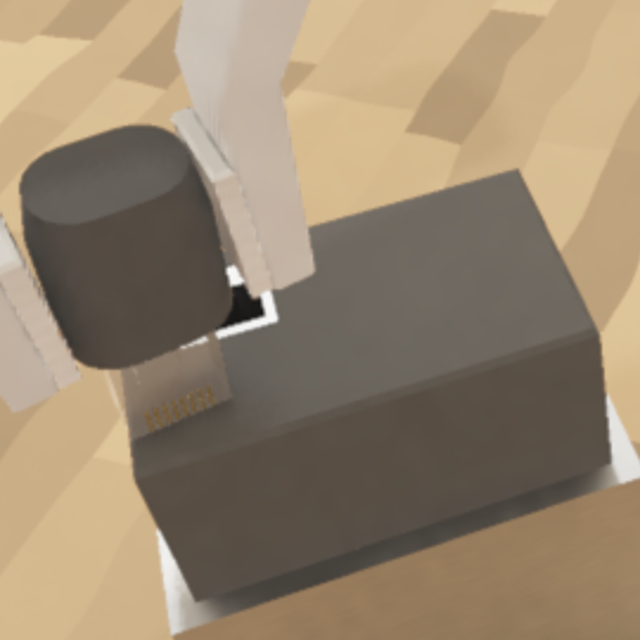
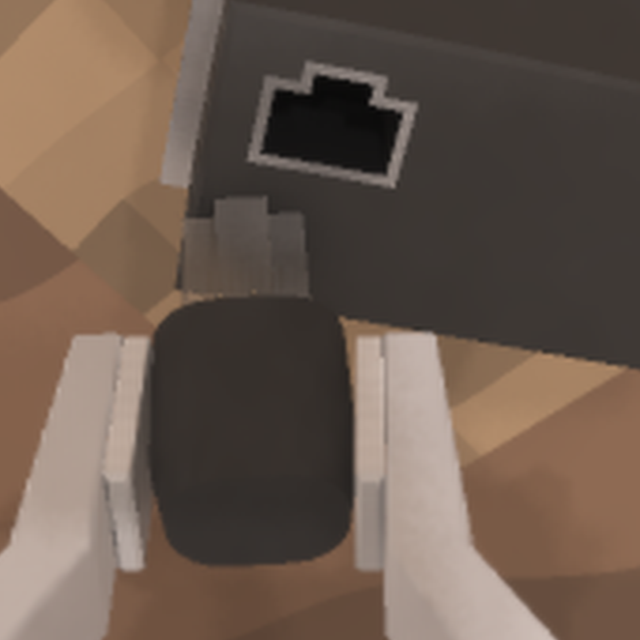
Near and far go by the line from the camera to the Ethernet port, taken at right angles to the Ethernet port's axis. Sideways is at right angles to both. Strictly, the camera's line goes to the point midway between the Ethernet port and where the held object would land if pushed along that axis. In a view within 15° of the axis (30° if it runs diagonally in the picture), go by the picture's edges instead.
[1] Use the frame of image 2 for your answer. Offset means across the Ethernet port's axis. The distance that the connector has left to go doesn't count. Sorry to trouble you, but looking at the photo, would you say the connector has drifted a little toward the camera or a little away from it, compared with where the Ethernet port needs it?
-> away

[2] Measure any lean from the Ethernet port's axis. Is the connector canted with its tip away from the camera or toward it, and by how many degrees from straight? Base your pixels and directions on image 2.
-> Tip toward the camera, 6°

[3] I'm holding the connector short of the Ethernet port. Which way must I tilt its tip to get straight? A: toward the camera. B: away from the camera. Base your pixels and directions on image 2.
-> B

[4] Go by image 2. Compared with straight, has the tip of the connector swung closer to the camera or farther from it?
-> closer

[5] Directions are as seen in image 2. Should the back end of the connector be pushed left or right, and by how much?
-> Left, 4°

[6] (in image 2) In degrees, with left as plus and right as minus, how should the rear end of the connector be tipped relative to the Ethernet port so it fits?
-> +4°

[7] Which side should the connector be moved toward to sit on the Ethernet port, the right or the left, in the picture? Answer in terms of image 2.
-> right

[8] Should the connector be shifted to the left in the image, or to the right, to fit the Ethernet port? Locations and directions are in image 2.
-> It should be shifted to the right.

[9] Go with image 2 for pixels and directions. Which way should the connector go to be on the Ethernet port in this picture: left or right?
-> right

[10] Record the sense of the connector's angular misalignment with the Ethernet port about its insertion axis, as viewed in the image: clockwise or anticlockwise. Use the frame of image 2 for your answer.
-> anticlockwise
